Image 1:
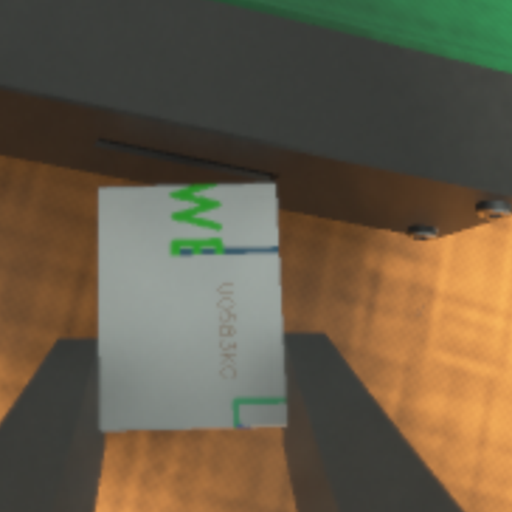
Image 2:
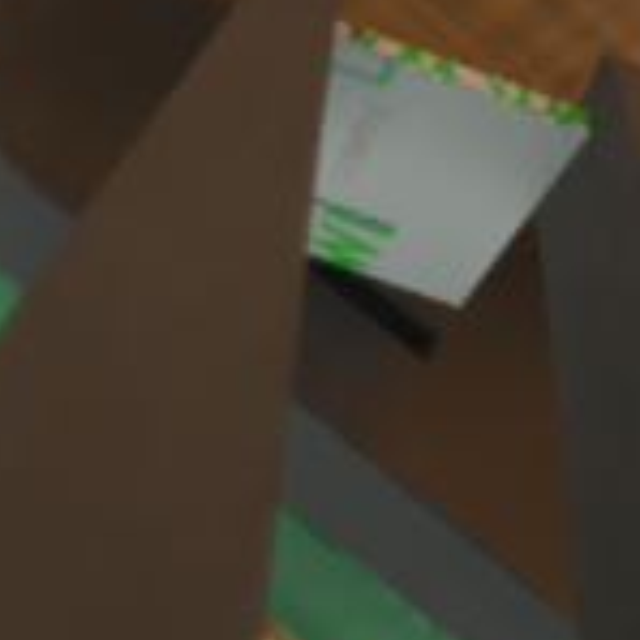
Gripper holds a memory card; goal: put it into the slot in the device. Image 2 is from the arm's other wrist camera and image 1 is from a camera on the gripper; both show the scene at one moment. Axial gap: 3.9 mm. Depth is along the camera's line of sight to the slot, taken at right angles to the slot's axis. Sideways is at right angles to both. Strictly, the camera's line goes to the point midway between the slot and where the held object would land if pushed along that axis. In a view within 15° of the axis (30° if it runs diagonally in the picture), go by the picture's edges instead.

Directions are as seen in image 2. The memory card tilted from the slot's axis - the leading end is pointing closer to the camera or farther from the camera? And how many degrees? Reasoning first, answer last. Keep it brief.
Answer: Leading end at [347, 258]
30 mm back along its center line: [450, 86]
If it were straight, that would be at [497, 115]
The difference has a component of 12.8 px closer to the camera
At about 8.81 px/mm, that's 12.8 / 8.81 = 1.5 mm
Its tail end leans asin(1.5 / 30) = 3° that way, so its leading end points farther from the camera
So: farther, 3 degrees
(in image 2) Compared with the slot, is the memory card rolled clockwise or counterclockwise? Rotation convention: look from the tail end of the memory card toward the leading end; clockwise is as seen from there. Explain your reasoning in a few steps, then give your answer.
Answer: Across its leading end, its midline runs from [232, 217] to [460, 298]
Matched to the slot, that would run from [246, 190] to [450, 327]
So it's rolled about 16° counterclockwise
So: counterclockwise
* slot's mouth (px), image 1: [188, 160]
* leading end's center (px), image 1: [186, 186]
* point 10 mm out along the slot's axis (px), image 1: [178, 231]
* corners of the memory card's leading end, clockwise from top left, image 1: [98, 187], [275, 182], [274, 185], [99, 190]
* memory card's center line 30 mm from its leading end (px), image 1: [192, 413]
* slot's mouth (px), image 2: [335, 267]
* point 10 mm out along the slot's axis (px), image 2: [378, 226]
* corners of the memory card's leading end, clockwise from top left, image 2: [235, 208], [461, 289], [458, 308], [229, 226]
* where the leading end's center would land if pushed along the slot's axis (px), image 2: [330, 273]
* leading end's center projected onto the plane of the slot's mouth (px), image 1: [190, 159]
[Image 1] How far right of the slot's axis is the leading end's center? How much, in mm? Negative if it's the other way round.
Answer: 0.3
